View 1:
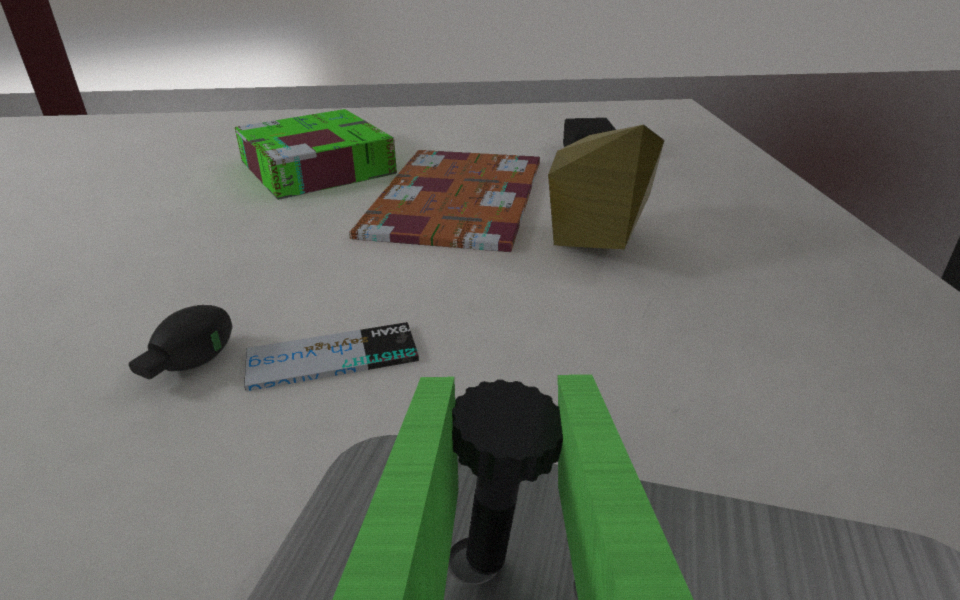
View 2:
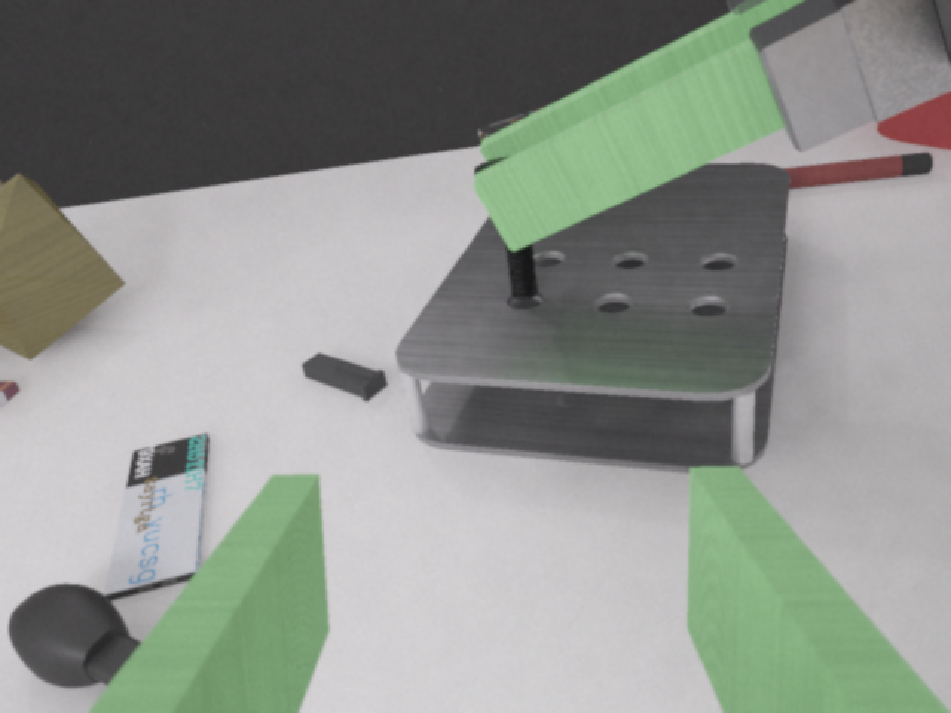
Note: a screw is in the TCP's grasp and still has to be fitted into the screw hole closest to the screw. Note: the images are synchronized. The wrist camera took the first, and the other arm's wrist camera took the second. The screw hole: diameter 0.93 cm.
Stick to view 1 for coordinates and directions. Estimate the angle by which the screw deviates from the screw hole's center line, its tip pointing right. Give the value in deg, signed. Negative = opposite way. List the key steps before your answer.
Tip at [485, 558]
30 mm back along its center line: [503, 450]
If it were straight, that would be at [484, 449]
The difference has a component of 18.7 px right
At about 5.77 px/mm, that's 18.7 / 5.77 = 3.2 mm
Its back end leans asin(3.2 / 30) = 6° that way, so its tip points left
=> -6

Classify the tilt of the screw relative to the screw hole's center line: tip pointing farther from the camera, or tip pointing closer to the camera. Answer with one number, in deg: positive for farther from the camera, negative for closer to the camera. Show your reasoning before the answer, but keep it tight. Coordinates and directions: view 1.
Tip at [485, 558]
30 mm back along its center line: [503, 450]
If it were straight, that would be at [484, 449]
The difference has a component of 0.5 px closer to the camera
At about 4.25 px/mm, that's 0.5 / 4.25 = 0.1 mm
Its back end leans asin(0.1 / 30) = 0° that way
=> 0
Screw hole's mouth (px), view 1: [473, 559]
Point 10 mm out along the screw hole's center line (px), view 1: [473, 527]
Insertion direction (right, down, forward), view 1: [0.01, 0.85, 0.53]
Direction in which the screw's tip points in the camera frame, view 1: [-0.10, 0.84, 0.53]
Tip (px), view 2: [525, 294]
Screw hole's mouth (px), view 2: [525, 300]
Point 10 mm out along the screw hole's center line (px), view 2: [521, 269]
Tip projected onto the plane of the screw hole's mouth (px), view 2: [525, 296]
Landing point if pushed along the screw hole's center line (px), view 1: [485, 559]
